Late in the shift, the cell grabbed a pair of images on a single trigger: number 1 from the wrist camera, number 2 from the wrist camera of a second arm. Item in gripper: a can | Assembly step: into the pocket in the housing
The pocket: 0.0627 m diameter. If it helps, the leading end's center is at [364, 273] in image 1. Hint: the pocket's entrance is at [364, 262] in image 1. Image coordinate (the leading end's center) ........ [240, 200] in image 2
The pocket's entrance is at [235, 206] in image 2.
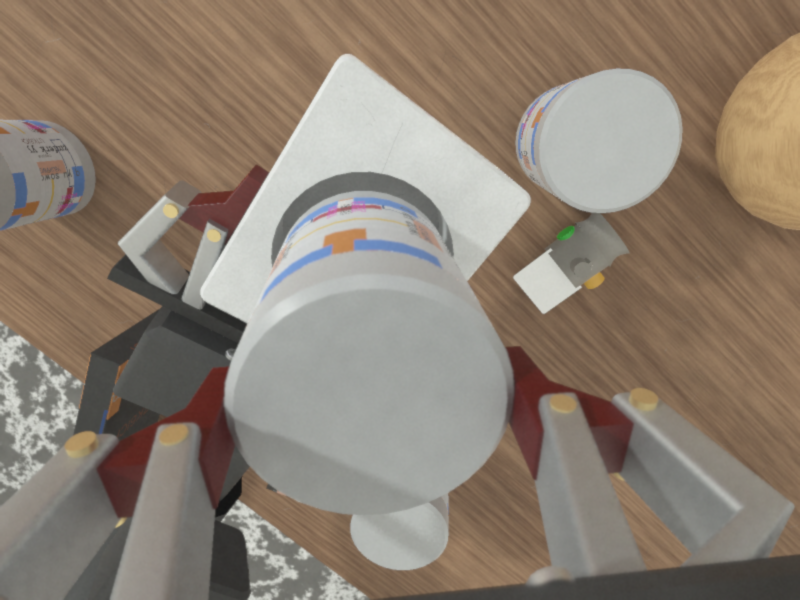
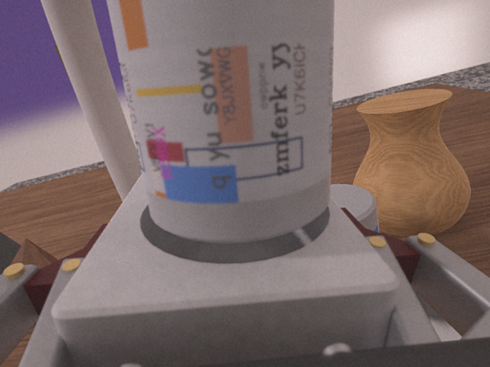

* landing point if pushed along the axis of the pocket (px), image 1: [364, 270]
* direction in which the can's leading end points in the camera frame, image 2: [0.08, 0.94, 0.33]

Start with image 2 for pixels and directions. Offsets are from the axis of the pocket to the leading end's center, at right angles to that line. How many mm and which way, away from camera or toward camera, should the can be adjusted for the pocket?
2 mm away from the camera.

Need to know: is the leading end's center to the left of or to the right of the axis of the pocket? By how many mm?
right, 2 mm

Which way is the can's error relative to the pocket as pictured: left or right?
Right
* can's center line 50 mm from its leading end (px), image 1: [369, 345]

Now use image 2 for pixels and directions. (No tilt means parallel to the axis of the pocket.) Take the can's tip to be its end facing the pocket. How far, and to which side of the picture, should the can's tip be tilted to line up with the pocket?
2.6° to the left

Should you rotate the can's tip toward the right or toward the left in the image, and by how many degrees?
Toward the left, 2.6°
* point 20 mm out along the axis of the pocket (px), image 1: [365, 288]
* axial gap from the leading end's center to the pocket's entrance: 3 mm
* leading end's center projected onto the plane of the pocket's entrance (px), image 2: [240, 208]
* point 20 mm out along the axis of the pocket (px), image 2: [232, 149]
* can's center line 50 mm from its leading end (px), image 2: [225, 34]

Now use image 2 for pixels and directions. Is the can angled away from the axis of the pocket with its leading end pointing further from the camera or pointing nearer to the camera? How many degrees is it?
nearer, 3.0°
